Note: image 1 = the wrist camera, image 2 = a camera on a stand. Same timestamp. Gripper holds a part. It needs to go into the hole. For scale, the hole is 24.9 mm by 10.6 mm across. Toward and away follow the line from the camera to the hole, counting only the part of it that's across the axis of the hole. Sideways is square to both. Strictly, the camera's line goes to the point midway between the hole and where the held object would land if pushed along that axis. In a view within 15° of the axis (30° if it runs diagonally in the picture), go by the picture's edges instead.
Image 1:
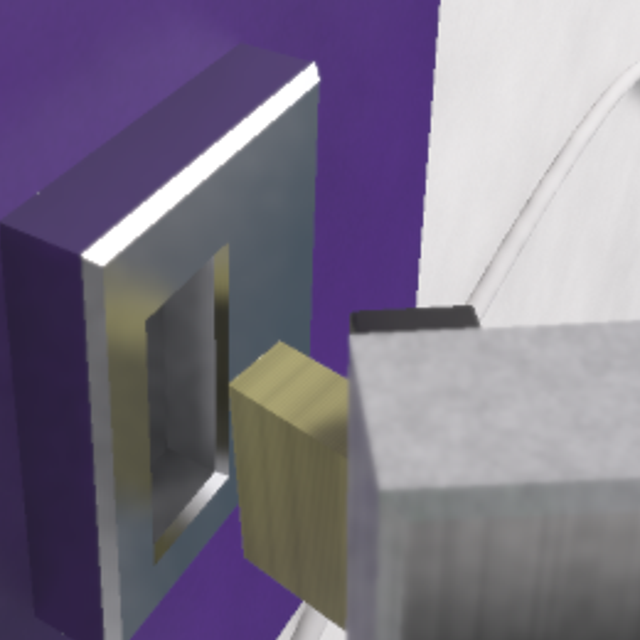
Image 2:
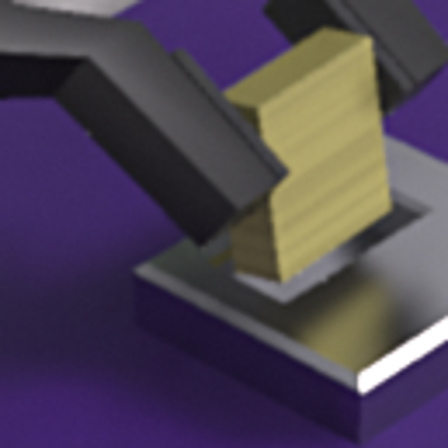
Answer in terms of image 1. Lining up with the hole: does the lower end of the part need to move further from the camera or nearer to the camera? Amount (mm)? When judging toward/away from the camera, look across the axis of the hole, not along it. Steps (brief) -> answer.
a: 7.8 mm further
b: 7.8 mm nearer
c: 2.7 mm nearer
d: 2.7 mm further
Image 1: leading end at (259, 450), hole at (190, 405)
Image 2: leading end at (313, 242), hole at (320, 235)
Let g be the gap along the axis, d the offset away from image 1's camera, and s the offset downward in image 1
s ≈ 1.0 mm
In image 1 it looks 7.1 mm out along the axis: 0.91 g + 0.41 d = 7.1
In image 2 it looks -0.8 mm out along the axis: 0.83 g - 0.56 d - 0.02 s = -0.8
Solving: g = 4.3 mm, d = 7.8 mm
So: b

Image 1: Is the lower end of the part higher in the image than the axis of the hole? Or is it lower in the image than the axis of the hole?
lower

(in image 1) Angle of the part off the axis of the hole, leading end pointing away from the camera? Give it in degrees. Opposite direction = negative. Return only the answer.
8

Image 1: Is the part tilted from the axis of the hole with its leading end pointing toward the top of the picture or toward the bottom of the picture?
up

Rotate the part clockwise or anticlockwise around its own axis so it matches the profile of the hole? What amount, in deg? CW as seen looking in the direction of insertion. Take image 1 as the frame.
4° clockwise
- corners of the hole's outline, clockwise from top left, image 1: (152, 323), (223, 255), (223, 475), (159, 552)
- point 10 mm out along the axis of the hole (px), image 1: (293, 453)
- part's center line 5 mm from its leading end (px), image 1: (303, 479)
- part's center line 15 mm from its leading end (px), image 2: (299, 126)
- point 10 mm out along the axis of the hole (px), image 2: (322, 165)
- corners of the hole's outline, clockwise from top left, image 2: (216, 261), (356, 176), (424, 209), (284, 296)
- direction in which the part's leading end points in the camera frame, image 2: [0.19, 0.89, 0.41]
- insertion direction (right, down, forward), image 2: [0.08, 0.83, 0.55]
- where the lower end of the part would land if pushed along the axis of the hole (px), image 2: (313, 272)
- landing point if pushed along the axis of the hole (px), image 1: (218, 431)
